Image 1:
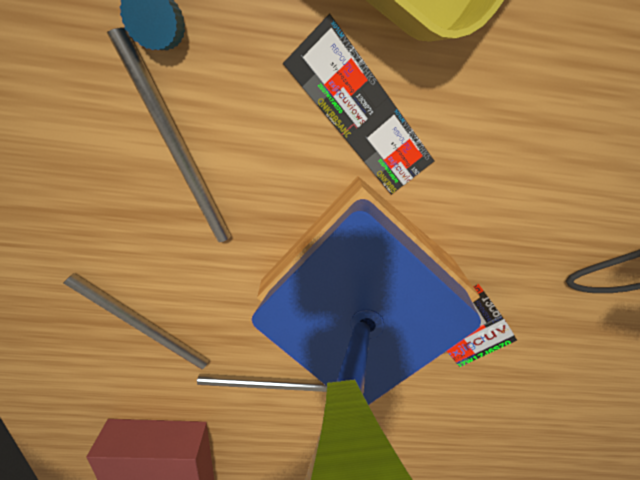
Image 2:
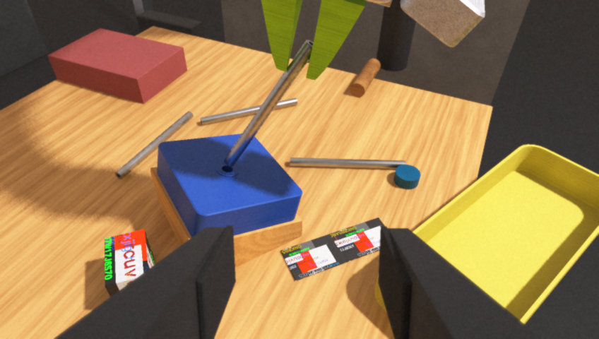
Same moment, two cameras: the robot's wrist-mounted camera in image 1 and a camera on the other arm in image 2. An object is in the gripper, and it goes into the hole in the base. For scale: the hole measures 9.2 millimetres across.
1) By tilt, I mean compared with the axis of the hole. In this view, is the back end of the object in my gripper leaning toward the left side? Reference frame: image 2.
No
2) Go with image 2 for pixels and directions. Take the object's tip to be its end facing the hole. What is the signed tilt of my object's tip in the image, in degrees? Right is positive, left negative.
-20°
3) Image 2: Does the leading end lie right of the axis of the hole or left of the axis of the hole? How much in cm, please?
Right, 0.04 cm
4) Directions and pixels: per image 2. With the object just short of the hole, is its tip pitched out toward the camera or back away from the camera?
Back away from the camera
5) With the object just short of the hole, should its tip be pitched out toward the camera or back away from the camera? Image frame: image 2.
Out toward the camera
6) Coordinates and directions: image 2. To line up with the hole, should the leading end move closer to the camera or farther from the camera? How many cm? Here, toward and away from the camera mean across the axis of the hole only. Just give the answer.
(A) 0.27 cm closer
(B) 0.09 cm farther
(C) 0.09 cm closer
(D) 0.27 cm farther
A
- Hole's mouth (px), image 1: (367, 325)
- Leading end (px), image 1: (361, 330)
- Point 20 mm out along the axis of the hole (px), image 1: (365, 349)
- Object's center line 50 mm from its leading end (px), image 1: (354, 365)
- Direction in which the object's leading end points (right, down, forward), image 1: [0.17, 0.01, 0.99]
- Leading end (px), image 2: (229, 162)
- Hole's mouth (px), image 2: (227, 168)
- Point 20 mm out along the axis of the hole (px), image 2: (231, 147)
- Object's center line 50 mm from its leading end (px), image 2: (260, 117)
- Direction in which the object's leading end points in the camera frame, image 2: [-0.55, 0.65, 0.53]
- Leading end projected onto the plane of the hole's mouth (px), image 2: (228, 167)
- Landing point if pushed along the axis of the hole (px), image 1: (362, 325)
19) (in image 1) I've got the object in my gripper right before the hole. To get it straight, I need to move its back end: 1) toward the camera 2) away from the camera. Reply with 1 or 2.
2
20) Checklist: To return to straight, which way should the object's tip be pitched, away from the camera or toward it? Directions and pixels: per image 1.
The tip should be pitched 20° toward the camera.
